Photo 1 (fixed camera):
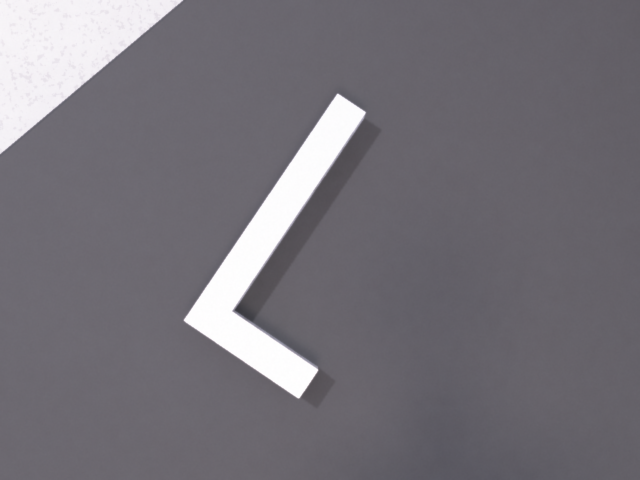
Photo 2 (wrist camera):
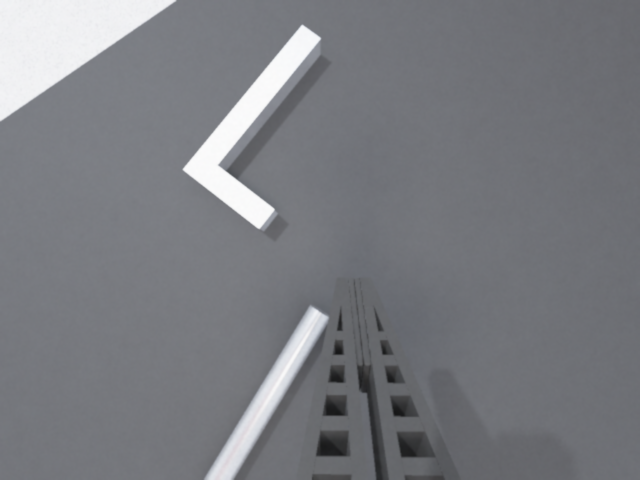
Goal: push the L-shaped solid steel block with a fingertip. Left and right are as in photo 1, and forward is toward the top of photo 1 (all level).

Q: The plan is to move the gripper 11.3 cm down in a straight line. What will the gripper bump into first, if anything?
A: Nothing
